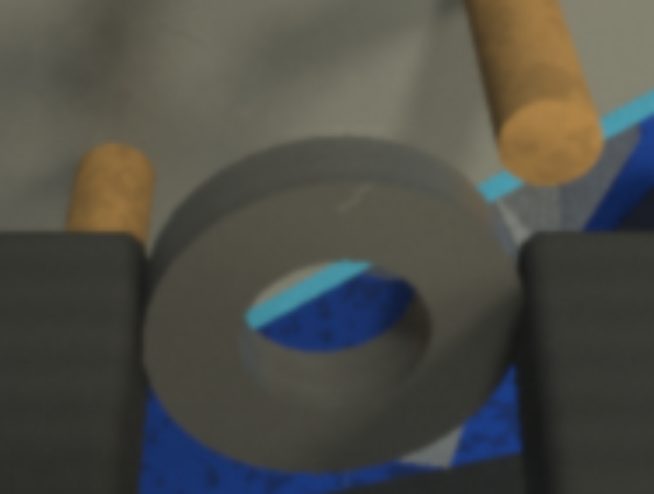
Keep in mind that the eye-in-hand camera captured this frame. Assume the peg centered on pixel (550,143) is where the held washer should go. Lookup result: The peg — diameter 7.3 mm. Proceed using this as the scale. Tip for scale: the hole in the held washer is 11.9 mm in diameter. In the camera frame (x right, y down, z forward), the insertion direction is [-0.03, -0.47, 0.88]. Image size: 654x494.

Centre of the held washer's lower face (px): (328, 283)
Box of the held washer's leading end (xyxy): [143, 132, 506, 416]
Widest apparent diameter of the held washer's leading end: 365 px
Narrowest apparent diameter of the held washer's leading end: 279 px
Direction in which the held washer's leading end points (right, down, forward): [-0.11, -0.46, 0.88]
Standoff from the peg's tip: 7.6 mm
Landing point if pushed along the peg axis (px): (324, 207)
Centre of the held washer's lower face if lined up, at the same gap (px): (571, 216)
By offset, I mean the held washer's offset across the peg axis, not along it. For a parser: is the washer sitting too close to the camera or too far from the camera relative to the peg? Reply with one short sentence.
It is too far from the camera.
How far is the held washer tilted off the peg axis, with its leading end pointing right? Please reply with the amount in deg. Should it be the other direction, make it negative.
-4
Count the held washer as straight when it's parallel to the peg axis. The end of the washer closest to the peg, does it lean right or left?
It leans left.
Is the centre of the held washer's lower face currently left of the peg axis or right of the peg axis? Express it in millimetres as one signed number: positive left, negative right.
16.0
